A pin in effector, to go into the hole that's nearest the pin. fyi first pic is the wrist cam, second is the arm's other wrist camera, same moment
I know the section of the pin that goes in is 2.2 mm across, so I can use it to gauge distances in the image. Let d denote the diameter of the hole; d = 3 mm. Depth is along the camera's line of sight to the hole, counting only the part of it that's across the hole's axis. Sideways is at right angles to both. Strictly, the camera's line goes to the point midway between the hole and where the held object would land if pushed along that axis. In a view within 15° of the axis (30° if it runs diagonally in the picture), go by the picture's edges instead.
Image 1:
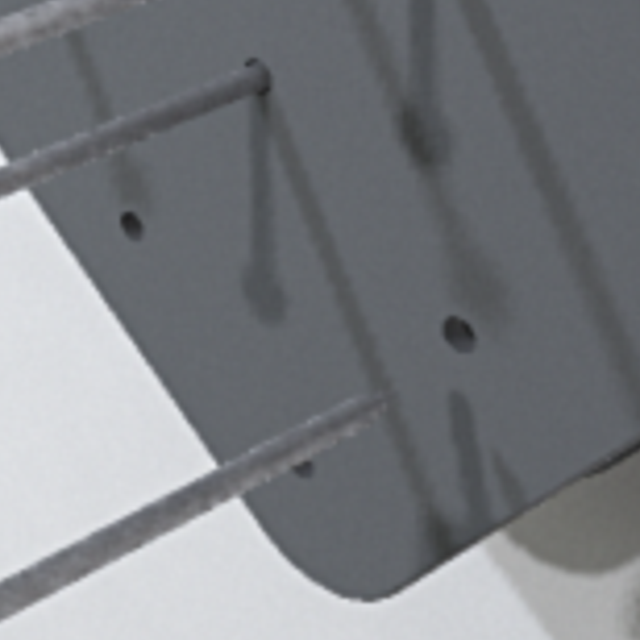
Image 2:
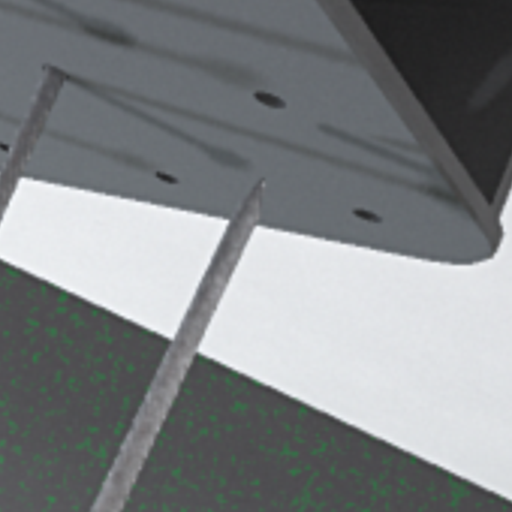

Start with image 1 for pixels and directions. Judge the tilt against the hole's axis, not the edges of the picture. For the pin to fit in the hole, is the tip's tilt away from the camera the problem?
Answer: Yes
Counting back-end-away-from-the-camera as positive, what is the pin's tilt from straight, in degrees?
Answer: -5 degrees
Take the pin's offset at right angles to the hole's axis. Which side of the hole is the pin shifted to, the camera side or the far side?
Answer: The far side, 1.8 mm.
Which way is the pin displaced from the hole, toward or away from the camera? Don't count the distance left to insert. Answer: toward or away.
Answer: away
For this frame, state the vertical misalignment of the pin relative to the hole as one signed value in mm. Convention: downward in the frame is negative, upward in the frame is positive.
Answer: -1.6 mm
